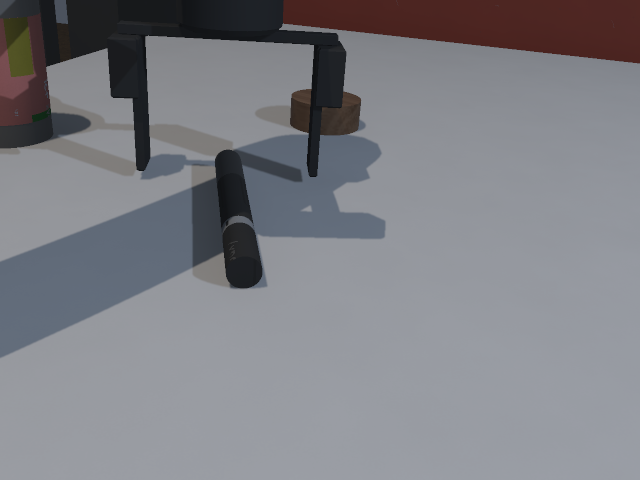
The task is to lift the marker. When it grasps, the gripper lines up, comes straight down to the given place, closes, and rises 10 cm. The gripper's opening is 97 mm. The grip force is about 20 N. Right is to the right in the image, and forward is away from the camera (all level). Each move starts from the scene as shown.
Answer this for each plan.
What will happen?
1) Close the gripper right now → It's held firmly, and lifts cleanly.
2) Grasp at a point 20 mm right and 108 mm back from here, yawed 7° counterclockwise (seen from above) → It's held firmly, and lifts cleanly.
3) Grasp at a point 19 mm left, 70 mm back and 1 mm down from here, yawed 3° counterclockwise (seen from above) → It's held firmly, and lifts cleanly.
